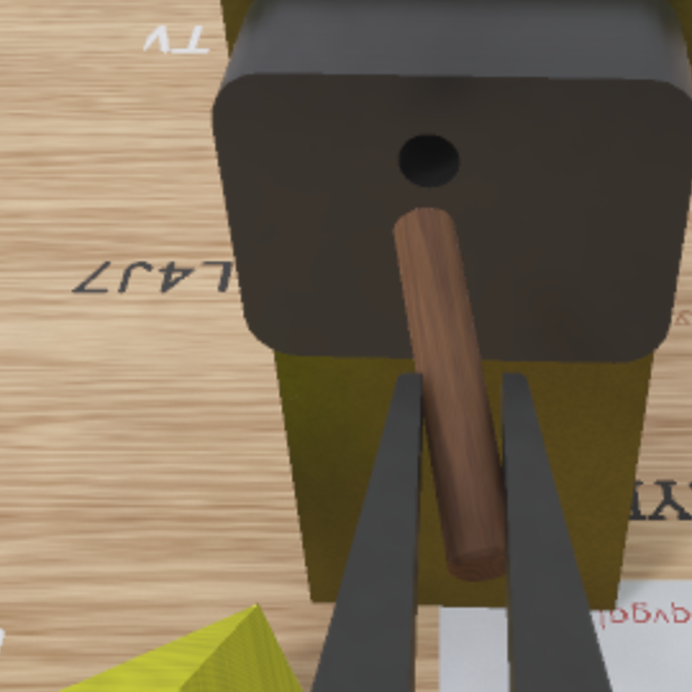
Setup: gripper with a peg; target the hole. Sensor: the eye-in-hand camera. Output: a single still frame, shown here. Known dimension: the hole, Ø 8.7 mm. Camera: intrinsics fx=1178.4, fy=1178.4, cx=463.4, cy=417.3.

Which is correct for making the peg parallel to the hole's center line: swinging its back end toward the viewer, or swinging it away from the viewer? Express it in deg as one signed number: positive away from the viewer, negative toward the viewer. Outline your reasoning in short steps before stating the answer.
If it were straight, the peg would be seen about 36° from end-on
It's seen about 50° from end-on
Its back end leans 50 - 36 = 14° away from the viewer, so its tip points toward the viewer
Answer: -14
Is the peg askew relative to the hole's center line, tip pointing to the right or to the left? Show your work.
Tip at (423, 225)
30 mm back along its center line: (458, 424)
If it were straight, that would be at (407, 384)
The difference has a component of 56.3 px to the right
At about 8.88 px/mm, that's 56.3 / 8.88 = 6.3 mm
Its back end leans asin(6.3 / 30) = 12° that way, so its tip points to the left
Answer: left
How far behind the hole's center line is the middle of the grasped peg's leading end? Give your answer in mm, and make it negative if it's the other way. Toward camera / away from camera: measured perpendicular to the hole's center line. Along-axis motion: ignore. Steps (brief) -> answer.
Tip at (423, 225), hole at (428, 161)
Gap along the axis ≈ 18.0 mm
Pushed straight in, it lands at (431, 149)
Its miss has a component of 12.3 px toward the viewer
Scale that way ≈ 6.2 px/mm
Offset = 12.3 / 6.2 = 2.0 mm
Answer: -2.0
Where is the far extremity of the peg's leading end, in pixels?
(420, 242)
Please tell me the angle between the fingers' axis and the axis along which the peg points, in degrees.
17 degrees
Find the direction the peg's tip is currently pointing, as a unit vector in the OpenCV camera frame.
[-0.15, -0.85, 0.51]
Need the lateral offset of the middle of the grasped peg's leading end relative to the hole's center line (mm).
2.0 mm
